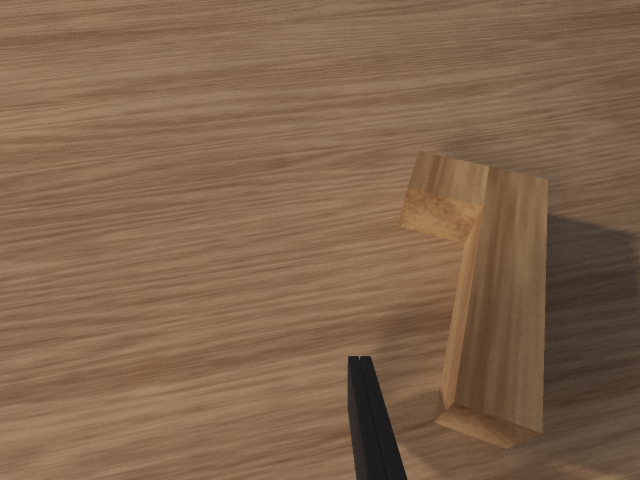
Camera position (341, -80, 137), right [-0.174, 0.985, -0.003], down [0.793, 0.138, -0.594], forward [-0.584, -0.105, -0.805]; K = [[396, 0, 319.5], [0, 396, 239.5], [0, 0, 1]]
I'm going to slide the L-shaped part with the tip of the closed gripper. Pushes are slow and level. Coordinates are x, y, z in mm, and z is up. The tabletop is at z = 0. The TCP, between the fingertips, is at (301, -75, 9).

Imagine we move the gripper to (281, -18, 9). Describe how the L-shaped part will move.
It slides, and turns counterclockwise by about 30° (seen from above).
